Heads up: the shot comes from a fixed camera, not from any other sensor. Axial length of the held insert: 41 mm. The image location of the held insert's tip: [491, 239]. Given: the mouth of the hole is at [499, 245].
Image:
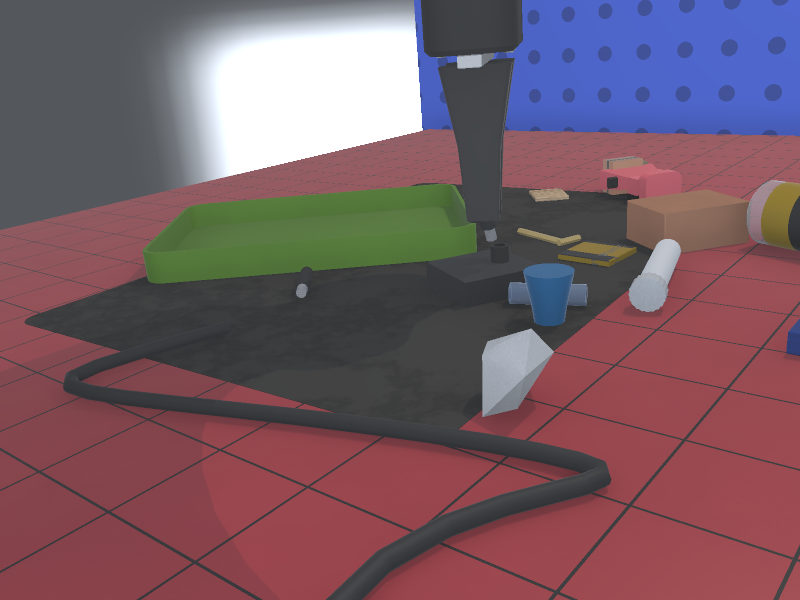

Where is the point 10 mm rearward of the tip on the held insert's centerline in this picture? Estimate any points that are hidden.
[488, 224]
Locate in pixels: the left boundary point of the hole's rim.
[493, 245]
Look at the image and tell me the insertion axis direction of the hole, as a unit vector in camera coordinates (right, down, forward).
[0.08, 0.94, 0.33]
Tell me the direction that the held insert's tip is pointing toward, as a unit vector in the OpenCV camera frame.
[0.26, 0.81, 0.52]
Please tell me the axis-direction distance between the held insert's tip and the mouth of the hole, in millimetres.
1.9
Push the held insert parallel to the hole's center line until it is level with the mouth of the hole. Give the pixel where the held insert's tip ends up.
[491, 242]
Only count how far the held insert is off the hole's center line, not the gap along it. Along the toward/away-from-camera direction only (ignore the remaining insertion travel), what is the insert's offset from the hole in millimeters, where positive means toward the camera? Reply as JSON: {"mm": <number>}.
{"mm": -7.0}
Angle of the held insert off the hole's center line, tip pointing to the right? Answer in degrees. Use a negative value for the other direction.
+9
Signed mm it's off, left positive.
4.3 mm
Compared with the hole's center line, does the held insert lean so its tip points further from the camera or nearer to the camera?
further
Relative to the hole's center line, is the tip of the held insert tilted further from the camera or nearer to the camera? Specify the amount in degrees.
14 degrees further
